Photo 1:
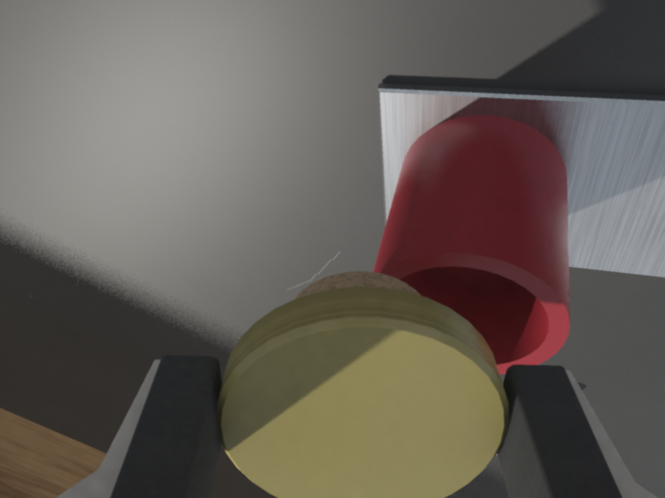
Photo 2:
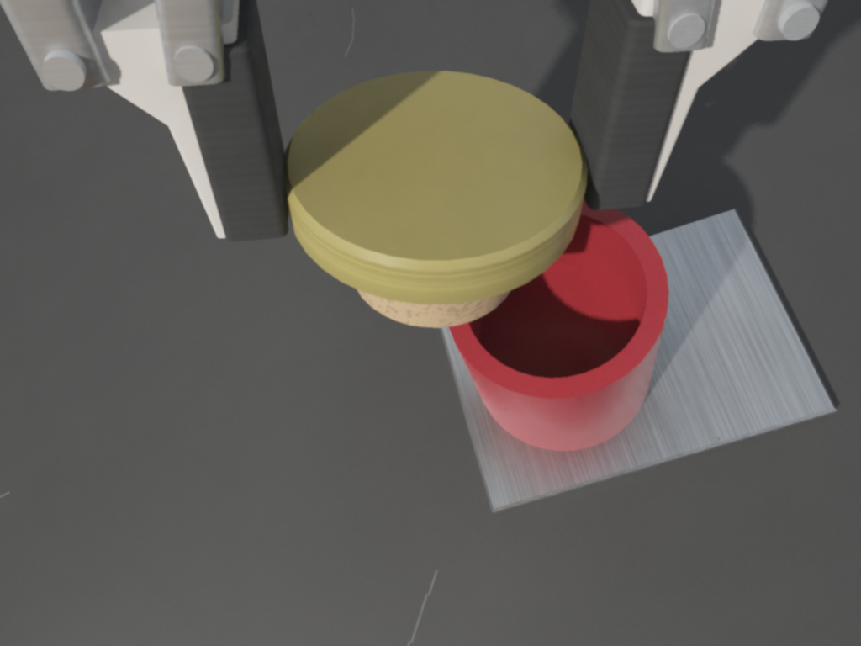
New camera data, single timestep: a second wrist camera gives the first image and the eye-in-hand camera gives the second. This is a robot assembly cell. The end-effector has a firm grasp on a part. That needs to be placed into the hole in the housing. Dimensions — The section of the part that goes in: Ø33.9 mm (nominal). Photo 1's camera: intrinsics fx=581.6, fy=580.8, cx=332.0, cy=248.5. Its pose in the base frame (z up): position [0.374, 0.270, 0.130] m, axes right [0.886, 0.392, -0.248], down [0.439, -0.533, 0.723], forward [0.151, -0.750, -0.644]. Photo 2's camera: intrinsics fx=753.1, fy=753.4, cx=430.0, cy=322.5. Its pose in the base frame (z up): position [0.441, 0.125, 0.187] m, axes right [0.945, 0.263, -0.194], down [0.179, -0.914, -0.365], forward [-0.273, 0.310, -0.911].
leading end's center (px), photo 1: (358, 333)
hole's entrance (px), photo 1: (462, 320)
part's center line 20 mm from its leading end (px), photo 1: (361, 412)
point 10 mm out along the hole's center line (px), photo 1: (457, 360)
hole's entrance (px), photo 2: (553, 291)
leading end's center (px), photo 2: (433, 262)
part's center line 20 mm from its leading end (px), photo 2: (434, 176)
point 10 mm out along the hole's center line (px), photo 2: (550, 268)
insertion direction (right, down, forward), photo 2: [0.19, 0.36, 0.91]
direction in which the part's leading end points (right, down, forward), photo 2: [0.00, 0.63, 0.78]
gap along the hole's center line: 12.0 mm
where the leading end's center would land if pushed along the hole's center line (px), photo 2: (445, 289)
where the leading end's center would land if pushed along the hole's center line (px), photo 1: (370, 286)
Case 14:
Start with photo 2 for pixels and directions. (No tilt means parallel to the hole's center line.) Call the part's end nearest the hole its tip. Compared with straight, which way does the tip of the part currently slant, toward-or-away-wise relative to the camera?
Toward the camera
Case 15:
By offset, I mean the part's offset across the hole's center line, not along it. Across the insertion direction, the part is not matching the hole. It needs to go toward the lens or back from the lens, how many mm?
Toward the lens, 6.5 mm.
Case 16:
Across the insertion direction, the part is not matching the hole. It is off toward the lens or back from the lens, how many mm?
Back from the lens, 6.5 mm.
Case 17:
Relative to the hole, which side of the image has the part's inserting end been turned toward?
Left
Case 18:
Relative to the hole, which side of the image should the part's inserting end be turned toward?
Right
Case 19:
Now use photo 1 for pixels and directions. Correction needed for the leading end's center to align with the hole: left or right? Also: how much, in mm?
right, 20.2 mm
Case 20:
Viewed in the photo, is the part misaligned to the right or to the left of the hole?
Left
